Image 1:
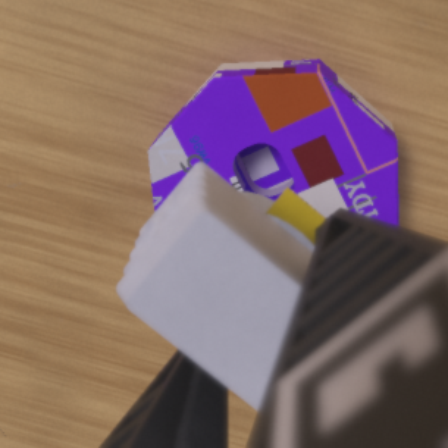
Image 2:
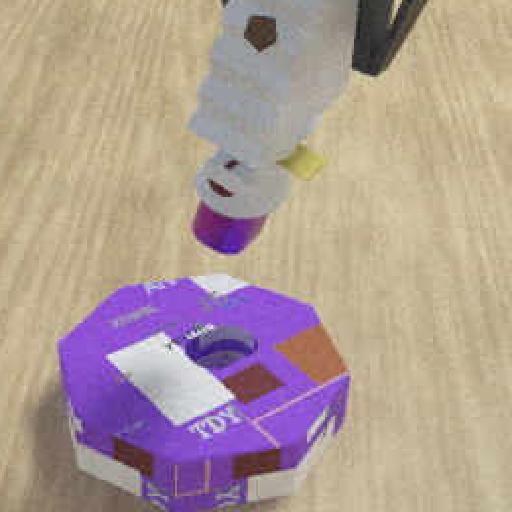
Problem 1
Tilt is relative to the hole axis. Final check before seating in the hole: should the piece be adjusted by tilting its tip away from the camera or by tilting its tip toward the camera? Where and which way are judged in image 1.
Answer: It should be adjusted by tilting its tip 14° toward the camera.
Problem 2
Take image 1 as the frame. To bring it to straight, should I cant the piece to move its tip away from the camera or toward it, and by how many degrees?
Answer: Tip toward the camera, 14°
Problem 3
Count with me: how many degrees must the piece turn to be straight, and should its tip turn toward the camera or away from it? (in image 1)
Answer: 14 degrees, toward the camera.
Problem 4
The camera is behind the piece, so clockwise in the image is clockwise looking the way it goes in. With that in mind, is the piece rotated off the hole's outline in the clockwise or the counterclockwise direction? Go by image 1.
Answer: It's rotated off in the counterclockwise direction.
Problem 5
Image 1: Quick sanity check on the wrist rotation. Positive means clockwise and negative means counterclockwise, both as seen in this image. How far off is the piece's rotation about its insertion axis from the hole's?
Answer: -24°
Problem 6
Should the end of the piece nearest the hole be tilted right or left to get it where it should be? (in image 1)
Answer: right
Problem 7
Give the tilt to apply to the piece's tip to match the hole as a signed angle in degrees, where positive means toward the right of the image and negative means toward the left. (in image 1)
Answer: +6°
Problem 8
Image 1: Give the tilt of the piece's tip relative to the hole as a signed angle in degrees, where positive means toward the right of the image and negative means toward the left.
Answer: -6°
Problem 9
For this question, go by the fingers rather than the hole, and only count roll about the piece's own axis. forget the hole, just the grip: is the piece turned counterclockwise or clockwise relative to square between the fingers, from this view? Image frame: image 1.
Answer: counterclockwise
